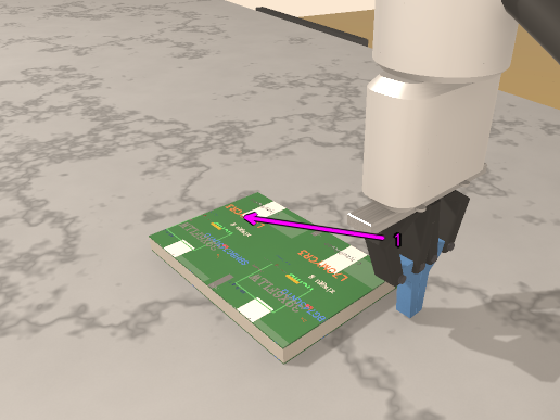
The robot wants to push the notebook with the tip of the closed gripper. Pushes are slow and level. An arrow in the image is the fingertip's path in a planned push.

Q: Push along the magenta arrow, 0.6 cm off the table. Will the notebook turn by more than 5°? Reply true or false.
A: true
